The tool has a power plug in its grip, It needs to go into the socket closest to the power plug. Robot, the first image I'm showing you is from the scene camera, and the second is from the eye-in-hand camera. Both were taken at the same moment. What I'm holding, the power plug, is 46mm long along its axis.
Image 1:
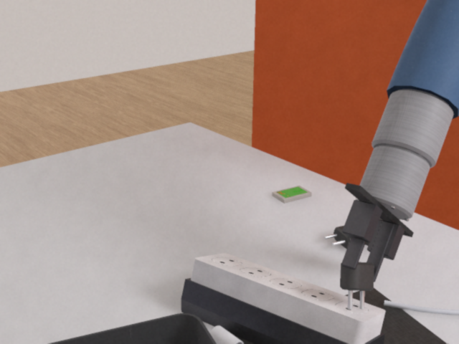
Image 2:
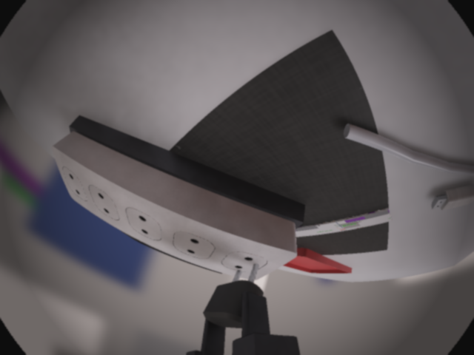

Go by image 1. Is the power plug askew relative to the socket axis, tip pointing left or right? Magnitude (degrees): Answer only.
11° right
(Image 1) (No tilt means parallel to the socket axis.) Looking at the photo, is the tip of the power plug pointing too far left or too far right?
It's pointing too far right.
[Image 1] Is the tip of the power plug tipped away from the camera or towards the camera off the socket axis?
towards
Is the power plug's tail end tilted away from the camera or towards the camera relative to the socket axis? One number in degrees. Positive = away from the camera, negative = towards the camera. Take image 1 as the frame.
11
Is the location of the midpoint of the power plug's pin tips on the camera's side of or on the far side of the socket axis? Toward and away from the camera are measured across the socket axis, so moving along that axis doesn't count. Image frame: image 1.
camera's side
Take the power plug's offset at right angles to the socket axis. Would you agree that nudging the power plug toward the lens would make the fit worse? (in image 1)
Yes
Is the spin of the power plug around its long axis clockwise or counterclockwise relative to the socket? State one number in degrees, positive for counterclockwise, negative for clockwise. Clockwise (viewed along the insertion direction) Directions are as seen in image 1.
-17
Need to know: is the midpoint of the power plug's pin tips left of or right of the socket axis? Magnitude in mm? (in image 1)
3.9 mm right
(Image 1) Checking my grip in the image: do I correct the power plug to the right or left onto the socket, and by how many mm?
Left, 3.9 mm
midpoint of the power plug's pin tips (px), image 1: (355, 309)
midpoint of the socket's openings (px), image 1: (352, 307)
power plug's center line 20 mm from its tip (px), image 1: (356, 288)
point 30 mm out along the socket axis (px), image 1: (358, 278)
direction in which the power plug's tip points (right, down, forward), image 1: [-0.06, 0.99, -0.12]
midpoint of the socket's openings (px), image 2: (243, 263)
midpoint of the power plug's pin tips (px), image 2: (247, 268)
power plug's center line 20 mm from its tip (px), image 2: (238, 290)
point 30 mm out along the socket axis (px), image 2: (236, 302)
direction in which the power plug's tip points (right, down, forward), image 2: [0.33, -0.42, 0.84]
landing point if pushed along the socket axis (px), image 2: (247, 267)
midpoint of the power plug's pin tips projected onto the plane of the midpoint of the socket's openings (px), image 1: (355, 310)
